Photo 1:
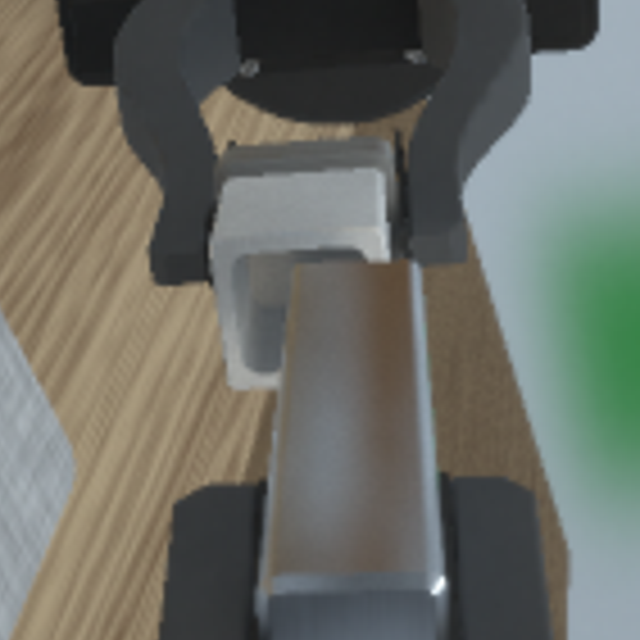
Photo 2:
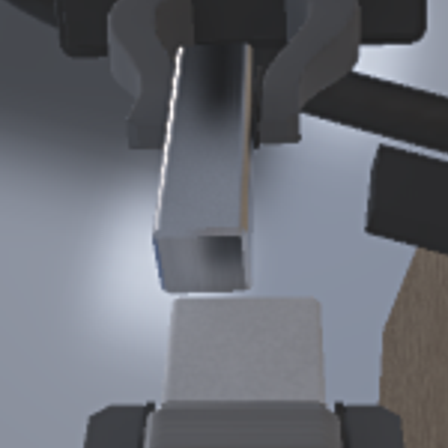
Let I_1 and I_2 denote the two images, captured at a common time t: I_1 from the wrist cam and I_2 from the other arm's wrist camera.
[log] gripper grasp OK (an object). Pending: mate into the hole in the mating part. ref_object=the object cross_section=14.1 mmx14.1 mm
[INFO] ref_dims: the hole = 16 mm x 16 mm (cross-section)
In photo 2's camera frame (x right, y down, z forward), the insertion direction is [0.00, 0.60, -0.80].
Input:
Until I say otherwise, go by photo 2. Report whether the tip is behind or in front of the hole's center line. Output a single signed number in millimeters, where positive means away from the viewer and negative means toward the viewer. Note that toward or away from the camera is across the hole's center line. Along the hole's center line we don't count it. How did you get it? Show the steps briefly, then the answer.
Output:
Photo 2: tip at [202, 265], hole at [247, 342]
Photo 1: tip at [357, 315], hole at [303, 311]
Let g be the gap along the axis, d the offset away from photo 2's camera, and s the offset to the right in photo 2
s ≈ -7.0 mm
In photo 2 it looks 10.9 mm out along the axis: 0.8 g - 0.6 d - 0.02 s = 10.9
In photo 1 it looks 0.0 mm out along the axis: 0.51 g + 0.84 d + 0.2 s = 0.0
Solving: g = 10.1 mm, d = -4.5 mm
=> -4.5

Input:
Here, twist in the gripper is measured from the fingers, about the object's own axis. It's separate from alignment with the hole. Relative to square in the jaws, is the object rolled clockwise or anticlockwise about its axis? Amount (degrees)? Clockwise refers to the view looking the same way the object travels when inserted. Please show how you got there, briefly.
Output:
Across its tip, its midline runs from [161, 266] to [243, 264]
Square in the fingers, that would run from [161, 266] to [243, 264]
So it's rolled about 0°
=> 0 degrees
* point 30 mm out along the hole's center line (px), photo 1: [290, 472]
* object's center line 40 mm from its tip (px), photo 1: [354, 572]
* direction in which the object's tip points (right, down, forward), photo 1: [-0.01, -0.31, 0.95]
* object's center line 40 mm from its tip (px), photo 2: [215, 101]
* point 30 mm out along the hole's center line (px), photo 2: [250, 196]
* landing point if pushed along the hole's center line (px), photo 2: [198, 320]
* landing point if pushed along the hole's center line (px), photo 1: [357, 269]
